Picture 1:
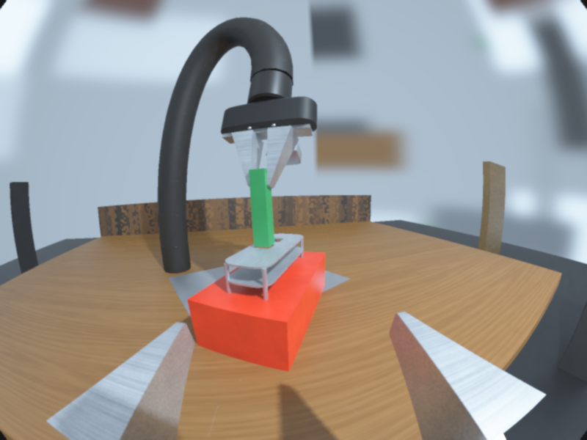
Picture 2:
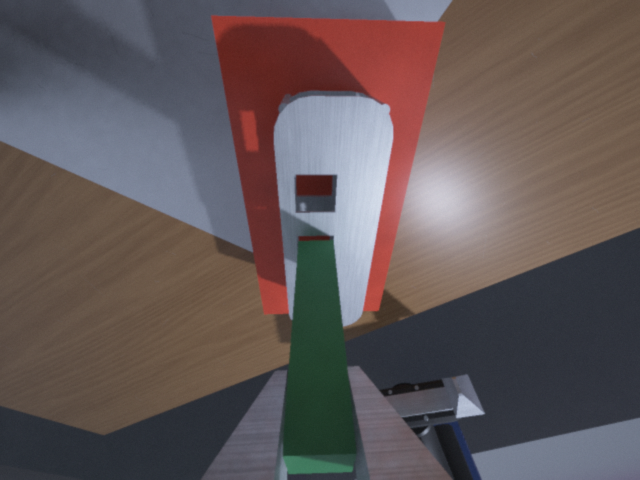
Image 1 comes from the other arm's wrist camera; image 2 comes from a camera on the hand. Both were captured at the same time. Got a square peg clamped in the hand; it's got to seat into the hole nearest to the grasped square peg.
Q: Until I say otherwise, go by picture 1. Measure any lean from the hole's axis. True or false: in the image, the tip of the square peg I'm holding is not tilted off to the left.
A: True
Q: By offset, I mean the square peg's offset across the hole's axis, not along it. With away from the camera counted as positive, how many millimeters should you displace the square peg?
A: 1 mm
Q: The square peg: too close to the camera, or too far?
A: Too close
